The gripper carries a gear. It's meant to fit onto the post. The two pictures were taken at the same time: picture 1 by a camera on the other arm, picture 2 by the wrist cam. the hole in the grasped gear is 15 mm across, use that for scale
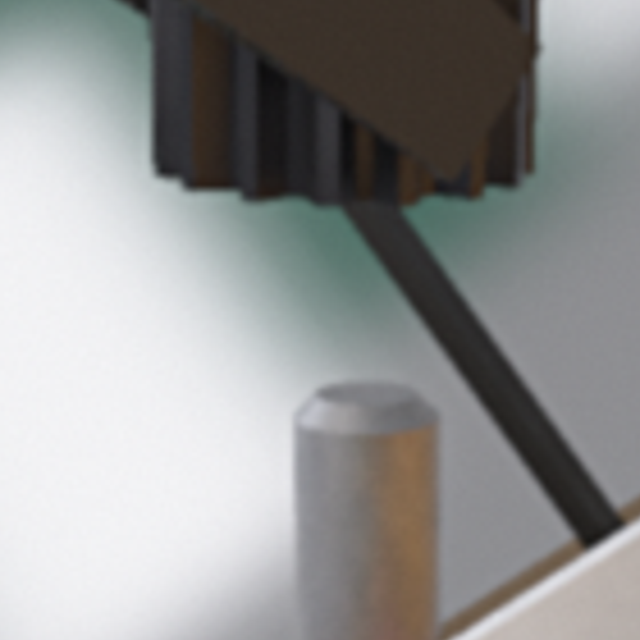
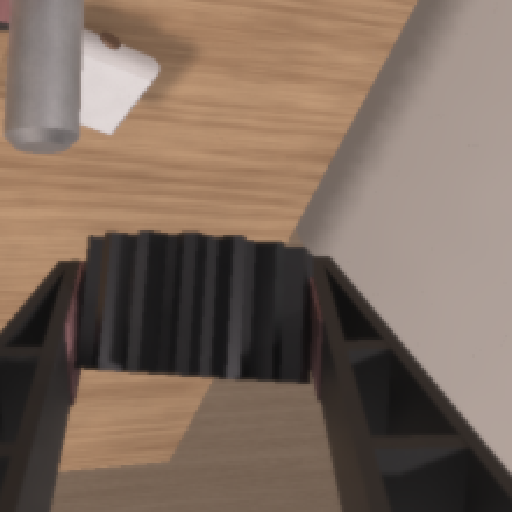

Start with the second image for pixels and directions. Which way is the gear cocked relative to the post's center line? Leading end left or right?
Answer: Right
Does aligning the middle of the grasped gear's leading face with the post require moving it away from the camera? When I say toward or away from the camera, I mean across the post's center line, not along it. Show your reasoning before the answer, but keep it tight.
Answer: The second image: leading end at (199, 247), post at (41, 147)
The first image: leading end at (342, 167), post at (366, 393)
Let g be the gap along the axis, d the offset away from the second image's camera, and s the offset to the right in the second image
s ≈ 27.5 mm
In the second image it looks 16.5 mm out along the axis: 0.98 g + 0.22 d - 0.02 s = 16.5
In the first image it looks -2.4 mm across the axis (right is positive): 0.98 d - 0.18 s = -2.4
Solving: g = 16.8 mm, d = 2.6 mm
Answer: No
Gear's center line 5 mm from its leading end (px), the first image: (343, 119)
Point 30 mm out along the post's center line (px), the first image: (366, 53)
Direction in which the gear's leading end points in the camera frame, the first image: [-0.02, 0.97, 0.25]
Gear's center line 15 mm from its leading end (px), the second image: (193, 338)
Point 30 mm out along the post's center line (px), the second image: (33, 328)
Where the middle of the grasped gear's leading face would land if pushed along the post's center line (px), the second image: (198, 151)
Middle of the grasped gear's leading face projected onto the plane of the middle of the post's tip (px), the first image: (343, 330)
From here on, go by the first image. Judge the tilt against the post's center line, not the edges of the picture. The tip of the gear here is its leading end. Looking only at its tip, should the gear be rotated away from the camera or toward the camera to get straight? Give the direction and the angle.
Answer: Toward the camera, 4°
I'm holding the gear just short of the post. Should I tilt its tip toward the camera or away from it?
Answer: Toward the camera.
